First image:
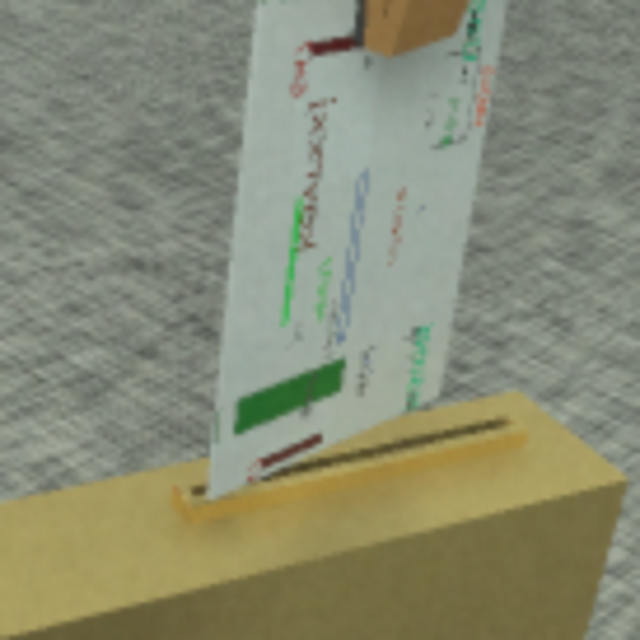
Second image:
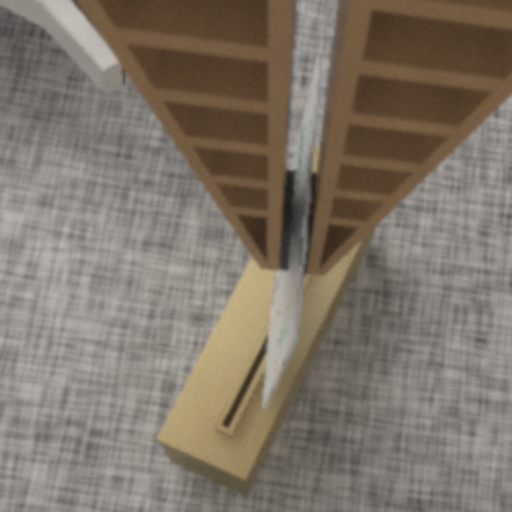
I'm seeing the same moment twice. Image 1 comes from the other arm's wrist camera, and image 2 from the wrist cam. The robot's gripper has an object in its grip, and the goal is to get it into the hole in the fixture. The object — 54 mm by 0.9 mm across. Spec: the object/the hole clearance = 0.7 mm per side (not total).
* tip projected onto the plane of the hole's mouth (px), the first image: (327, 468)
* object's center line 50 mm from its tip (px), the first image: (381, 86)
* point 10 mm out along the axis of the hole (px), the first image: (368, 394)
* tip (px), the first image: (331, 444)
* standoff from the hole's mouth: 0.0041 m
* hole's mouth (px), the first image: (359, 454)
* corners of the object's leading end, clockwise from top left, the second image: (277, 233), (280, 233), (265, 405), (262, 404)
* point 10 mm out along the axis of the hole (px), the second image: (267, 331)
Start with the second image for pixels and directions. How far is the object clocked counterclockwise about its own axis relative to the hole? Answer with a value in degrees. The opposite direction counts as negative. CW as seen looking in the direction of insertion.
21
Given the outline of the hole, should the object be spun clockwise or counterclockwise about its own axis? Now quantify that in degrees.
clockwise, 21 deg
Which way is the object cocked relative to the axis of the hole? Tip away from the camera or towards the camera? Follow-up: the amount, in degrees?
away, 5 deg
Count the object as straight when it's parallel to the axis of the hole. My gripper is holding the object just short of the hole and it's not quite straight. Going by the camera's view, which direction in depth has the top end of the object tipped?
Toward the camera
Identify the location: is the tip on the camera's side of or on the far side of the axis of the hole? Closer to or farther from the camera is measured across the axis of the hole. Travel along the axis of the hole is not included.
far side
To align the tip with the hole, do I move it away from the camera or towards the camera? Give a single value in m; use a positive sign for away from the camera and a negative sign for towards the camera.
-0.0065
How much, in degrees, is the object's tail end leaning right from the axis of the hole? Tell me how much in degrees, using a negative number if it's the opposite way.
4
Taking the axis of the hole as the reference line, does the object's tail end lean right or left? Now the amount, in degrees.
right, 4 deg
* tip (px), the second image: (271, 317)
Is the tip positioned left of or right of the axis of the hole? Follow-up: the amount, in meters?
right, 0.0011 m
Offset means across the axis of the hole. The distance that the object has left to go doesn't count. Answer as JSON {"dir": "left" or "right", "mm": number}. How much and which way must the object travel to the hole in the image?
{"dir": "left", "mm": 1.1}
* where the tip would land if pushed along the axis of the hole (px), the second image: (271, 322)
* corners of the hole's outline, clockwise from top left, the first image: (187, 488), (506, 416), (515, 424), (195, 496)
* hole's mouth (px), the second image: (266, 343)
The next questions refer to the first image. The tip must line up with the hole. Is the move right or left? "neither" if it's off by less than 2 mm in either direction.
right
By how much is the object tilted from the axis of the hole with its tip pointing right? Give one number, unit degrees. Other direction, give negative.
1
